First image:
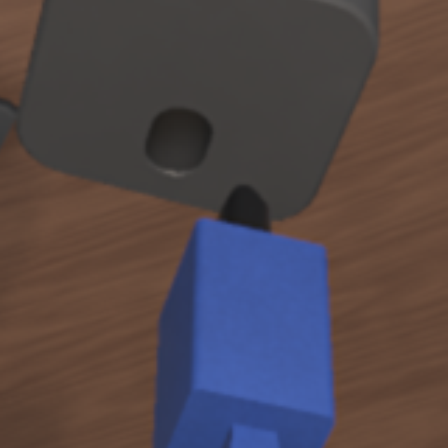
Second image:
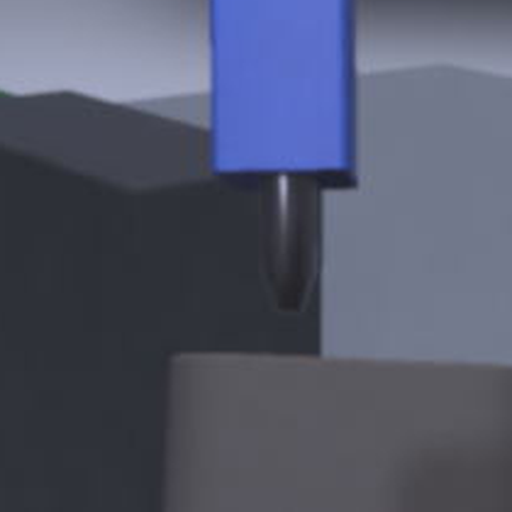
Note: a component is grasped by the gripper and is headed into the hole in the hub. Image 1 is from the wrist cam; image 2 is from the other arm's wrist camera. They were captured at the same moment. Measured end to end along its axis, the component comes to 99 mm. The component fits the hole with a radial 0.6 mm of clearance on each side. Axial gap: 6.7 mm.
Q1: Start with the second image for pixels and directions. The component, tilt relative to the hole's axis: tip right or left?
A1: right
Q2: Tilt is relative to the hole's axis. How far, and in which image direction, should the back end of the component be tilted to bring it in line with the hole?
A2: 3° to the right
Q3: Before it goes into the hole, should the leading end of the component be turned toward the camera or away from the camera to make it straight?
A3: toward
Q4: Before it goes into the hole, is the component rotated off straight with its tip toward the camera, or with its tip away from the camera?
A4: It's rotated with its tip away from the camera.
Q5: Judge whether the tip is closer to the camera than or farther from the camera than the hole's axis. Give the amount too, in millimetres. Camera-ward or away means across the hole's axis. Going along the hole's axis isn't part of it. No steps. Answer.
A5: farther, 0.5 mm
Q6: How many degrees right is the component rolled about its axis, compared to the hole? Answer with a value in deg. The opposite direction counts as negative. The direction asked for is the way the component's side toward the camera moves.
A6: -1
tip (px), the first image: [241, 198]
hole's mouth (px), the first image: [178, 141]
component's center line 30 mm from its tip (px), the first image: [241, 395]
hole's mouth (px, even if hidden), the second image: [359, 376]
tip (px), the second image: [289, 312]
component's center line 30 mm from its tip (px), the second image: [286, 32]
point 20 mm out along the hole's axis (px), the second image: [367, 192]
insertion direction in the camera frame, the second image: [-0.04, 1.00, -0.03]
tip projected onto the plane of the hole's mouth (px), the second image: [286, 374]
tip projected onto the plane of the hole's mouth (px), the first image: [245, 158]
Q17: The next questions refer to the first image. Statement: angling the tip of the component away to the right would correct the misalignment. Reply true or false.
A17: true
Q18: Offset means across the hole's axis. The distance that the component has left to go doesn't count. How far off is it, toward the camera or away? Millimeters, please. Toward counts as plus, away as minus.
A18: -1.3 mm
